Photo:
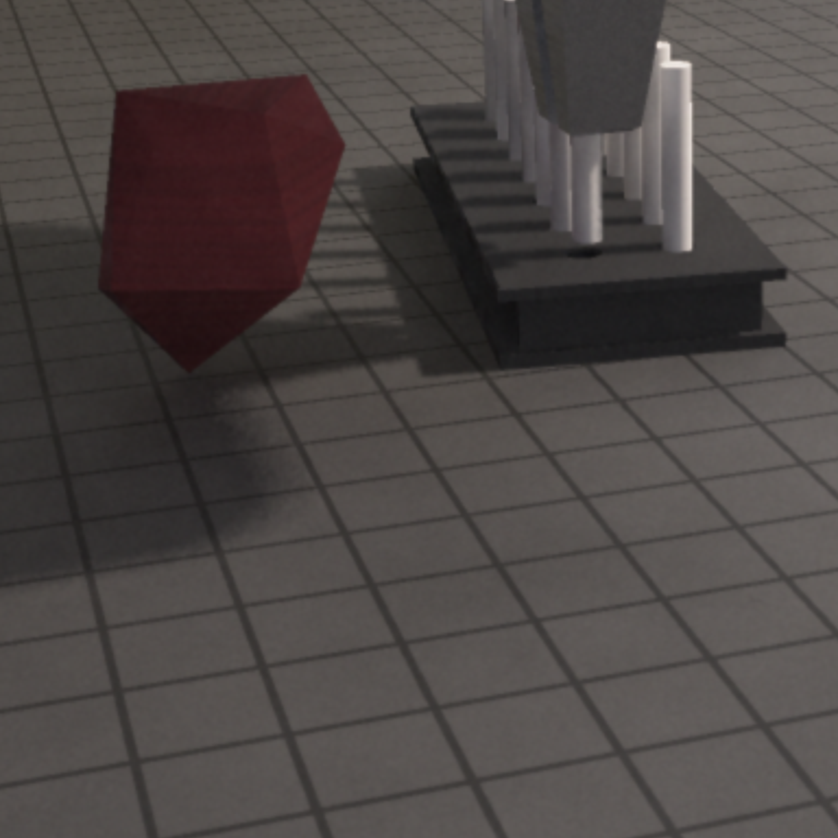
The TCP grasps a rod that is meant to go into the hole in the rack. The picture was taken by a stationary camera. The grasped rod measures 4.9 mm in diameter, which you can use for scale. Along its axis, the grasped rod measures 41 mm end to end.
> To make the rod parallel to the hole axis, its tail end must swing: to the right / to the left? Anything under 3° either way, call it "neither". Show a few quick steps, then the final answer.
Tip at [587, 238]
10 mm back along its center line: [586, 179]
If it were straight, that would be at [586, 179]
The difference has a component of 0.0 px to the right
At about 6.23 px/mm, that's 0.0 / 6.23 = 0.0 mm
Its tail end leans asin(0.0 / 10) = 0° that way
Final answer: neither

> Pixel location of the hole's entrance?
[582, 252]

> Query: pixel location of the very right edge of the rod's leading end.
[602, 238]

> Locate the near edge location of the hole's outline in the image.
[582, 257]

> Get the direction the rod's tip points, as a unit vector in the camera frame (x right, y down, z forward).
[0.01, 0.94, 0.34]

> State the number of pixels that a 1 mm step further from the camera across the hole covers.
1.8

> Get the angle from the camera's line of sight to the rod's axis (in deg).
73°

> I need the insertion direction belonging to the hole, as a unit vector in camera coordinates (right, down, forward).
[0.01, 0.94, 0.34]

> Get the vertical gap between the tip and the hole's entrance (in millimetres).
2.3 mm

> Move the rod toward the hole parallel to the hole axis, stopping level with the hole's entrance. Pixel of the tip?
[587, 252]
